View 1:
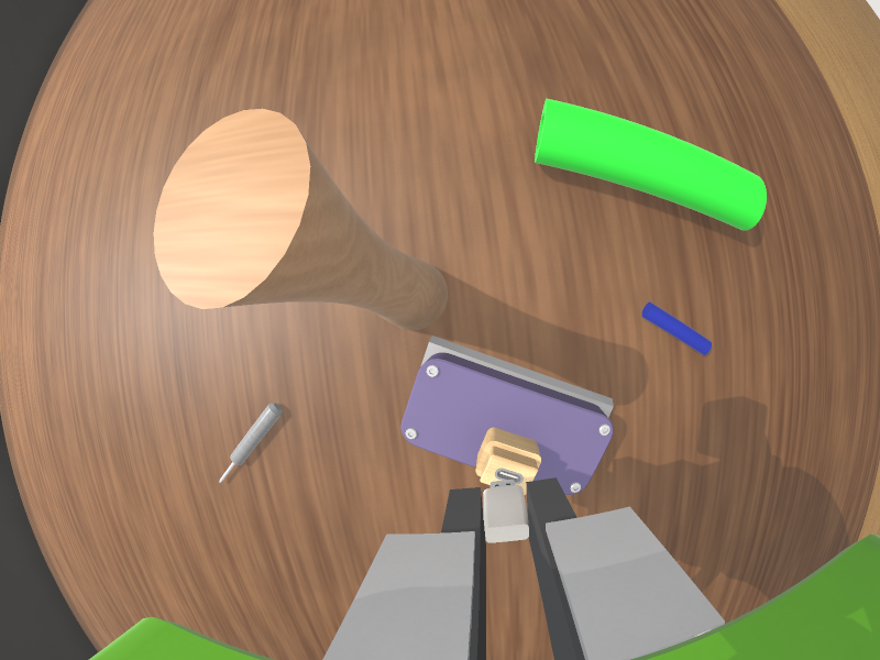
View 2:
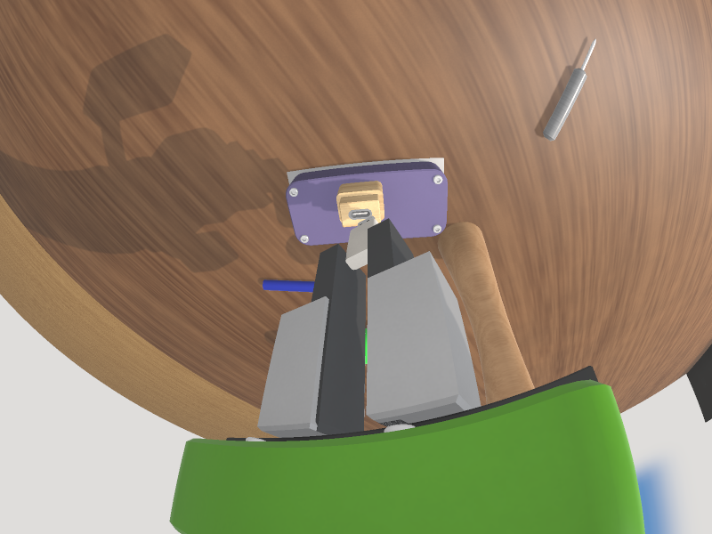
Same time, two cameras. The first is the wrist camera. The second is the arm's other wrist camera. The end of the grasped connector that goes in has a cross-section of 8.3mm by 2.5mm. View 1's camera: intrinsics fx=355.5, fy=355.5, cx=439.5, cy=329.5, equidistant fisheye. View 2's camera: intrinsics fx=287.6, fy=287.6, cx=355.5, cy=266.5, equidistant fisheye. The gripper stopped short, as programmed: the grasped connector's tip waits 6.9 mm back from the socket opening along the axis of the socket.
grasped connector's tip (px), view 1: [502, 483]
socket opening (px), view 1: [509, 476]
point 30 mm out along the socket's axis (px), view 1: [511, 527]
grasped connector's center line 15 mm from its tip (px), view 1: [504, 507]
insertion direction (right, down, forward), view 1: [0.15, -0.11, 0.98]
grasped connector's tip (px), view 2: [366, 221]
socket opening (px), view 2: [360, 214]
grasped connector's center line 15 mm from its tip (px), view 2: [364, 239]
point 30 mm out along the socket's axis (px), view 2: [357, 249]
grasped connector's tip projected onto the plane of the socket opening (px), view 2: [366, 214]
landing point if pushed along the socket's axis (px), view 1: [502, 473]

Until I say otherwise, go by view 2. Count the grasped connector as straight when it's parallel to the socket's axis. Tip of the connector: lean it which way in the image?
Left

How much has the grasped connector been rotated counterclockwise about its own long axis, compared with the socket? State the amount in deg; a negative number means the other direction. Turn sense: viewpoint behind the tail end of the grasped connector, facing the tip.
26

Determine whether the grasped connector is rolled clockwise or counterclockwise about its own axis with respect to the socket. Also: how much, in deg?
26° counterclockwise

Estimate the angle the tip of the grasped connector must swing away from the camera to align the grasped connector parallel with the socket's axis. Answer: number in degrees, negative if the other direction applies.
1

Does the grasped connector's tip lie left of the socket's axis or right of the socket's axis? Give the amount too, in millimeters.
3 mm right

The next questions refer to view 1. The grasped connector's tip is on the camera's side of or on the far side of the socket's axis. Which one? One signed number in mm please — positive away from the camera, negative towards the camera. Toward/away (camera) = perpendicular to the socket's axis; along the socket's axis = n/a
-1

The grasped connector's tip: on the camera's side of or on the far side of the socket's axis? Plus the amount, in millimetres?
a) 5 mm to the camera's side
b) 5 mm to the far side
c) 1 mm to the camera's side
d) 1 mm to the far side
c

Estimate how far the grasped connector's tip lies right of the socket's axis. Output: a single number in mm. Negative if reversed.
-2
